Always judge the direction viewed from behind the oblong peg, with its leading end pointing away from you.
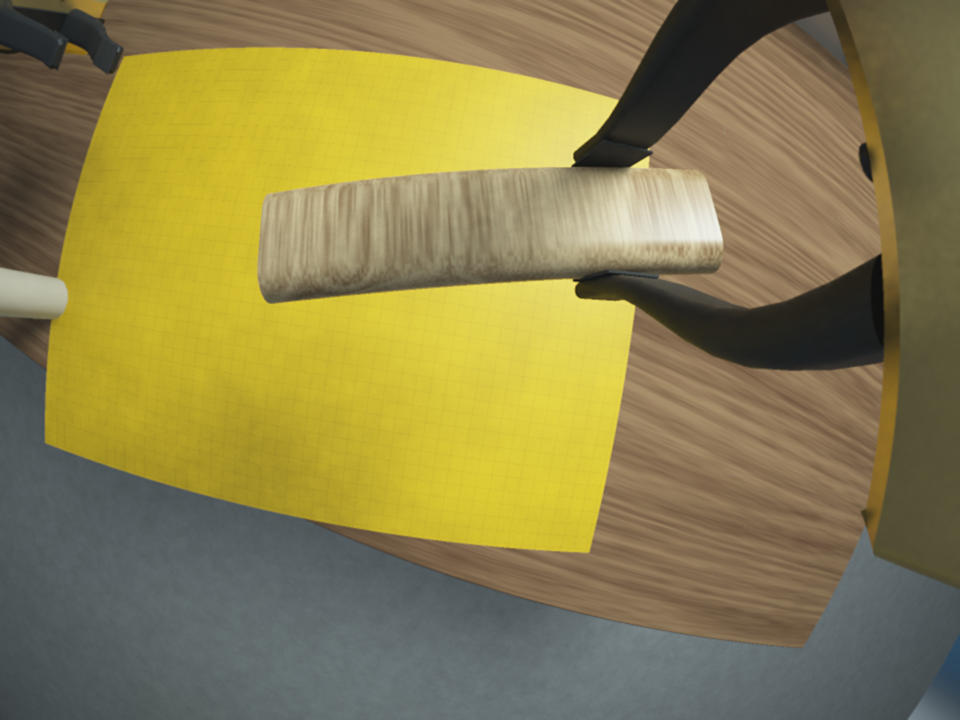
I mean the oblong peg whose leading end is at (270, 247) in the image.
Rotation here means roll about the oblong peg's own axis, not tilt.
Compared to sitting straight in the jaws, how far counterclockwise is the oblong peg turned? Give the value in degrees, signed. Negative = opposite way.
-12

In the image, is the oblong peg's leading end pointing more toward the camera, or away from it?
Away

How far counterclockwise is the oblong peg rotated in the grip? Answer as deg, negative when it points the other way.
-12
